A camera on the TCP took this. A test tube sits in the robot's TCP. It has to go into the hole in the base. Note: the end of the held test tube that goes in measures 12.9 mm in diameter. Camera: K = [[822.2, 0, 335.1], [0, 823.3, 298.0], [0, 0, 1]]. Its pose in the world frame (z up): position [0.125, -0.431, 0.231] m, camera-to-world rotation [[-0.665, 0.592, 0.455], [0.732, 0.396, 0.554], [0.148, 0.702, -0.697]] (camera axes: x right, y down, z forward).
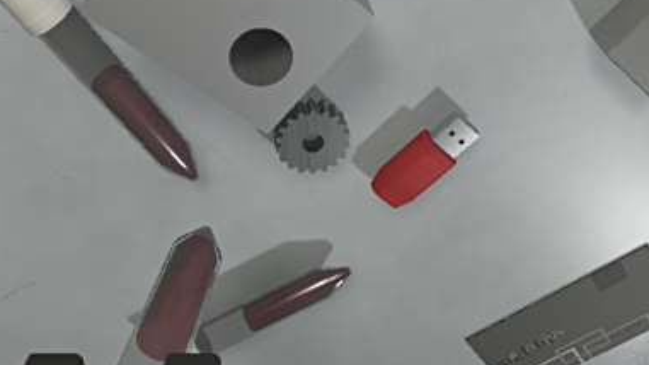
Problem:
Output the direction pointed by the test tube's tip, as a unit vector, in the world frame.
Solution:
[-0.05, 0.27, -0.96]

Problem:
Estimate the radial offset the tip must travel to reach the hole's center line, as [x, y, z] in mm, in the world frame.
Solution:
[-36.6, -8.2, 0.0]

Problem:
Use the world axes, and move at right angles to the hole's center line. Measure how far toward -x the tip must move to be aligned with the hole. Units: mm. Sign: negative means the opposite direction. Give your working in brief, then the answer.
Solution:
Move to the right ≈ 18.6 mm, along [-0.67, 0.74, 0.00]
Move further from the camera ≈ -32.5 mm, along [0.74, 0.67, 0.00]
x: 18.6 × -0.67 + -32.5 × 0.74 = -36.5 mm
=> +36.5

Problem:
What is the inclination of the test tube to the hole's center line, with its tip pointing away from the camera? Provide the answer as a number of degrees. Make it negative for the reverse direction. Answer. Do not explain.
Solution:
+9

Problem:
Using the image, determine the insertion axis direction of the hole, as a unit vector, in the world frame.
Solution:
[0.00, 0.00, -1.00]

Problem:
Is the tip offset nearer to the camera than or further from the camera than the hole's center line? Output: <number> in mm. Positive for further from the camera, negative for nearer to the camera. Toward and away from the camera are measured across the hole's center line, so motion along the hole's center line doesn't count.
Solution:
+32.5

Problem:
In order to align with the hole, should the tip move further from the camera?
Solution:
no

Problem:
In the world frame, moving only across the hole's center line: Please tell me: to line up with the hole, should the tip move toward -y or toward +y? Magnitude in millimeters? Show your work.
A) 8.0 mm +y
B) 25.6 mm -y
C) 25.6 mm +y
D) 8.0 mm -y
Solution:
Move to the right ≈ 18.6 mm, along [-0.67, 0.74, 0.00]
Move further from the camera ≈ -32.5 mm, along [0.74, 0.67, 0.00]
y: 18.6 × 0.74 + -32.5 × 0.67 = -8.0 mm
=> D
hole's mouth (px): [261, 58]
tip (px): [206, 231]
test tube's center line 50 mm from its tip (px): [154, 358]
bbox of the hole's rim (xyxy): [228, 27, 293, 86]
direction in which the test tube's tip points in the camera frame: [0.09, -0.60, 0.80]
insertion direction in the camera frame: [-0.15, -0.70, 0.70]
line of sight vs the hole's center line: 29°
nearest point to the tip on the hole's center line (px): [271, 116]
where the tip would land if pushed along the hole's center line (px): [202, 169]
